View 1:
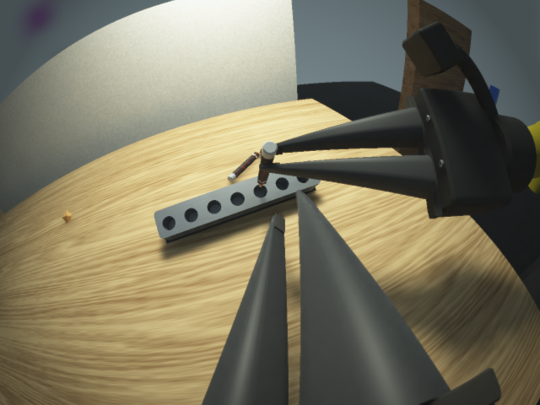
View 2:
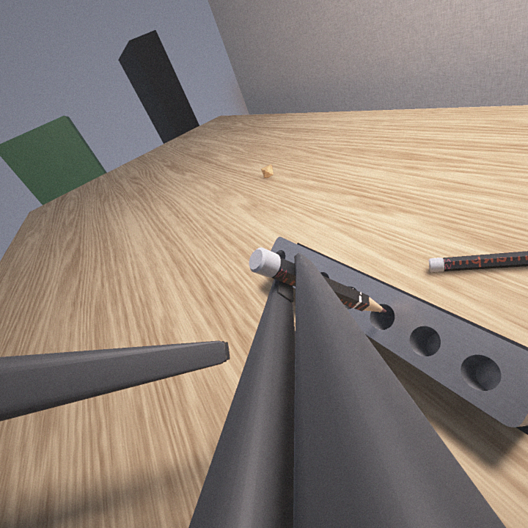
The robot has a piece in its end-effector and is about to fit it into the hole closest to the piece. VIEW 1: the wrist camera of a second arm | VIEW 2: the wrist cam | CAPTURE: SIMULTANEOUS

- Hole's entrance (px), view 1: (260, 191)
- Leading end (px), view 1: (260, 187)
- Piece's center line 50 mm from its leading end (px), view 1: (264, 171)
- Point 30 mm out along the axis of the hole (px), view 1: (263, 182)
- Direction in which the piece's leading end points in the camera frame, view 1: [-0.11, 0.21, 0.97]
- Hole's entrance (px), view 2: (381, 316)
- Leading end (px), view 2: (385, 311)
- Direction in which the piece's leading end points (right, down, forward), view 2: [0.76, 0.30, 0.58]
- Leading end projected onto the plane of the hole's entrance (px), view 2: (386, 311)
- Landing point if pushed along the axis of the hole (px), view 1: (260, 187)
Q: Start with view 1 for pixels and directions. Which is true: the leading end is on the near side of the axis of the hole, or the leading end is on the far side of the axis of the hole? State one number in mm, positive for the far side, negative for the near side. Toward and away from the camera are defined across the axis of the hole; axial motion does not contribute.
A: 3.8
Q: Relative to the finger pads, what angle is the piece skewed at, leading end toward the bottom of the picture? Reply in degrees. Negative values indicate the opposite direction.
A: -2
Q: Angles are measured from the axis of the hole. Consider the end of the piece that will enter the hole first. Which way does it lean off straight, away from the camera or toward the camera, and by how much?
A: Away from the camera, 2°
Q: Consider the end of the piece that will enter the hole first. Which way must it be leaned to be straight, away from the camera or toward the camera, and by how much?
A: Toward the camera, 2°
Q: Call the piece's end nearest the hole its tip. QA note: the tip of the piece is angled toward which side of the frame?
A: Right
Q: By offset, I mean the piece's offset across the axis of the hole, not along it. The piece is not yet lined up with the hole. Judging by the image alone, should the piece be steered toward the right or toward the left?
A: Toward the right
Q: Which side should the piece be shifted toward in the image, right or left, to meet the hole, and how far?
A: Right, 1.5 mm
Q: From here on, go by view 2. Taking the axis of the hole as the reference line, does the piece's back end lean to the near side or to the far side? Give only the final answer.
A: Far side
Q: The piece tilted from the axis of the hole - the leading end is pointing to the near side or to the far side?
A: Near side
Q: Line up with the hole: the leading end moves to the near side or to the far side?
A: Far side
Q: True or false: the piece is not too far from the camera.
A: True
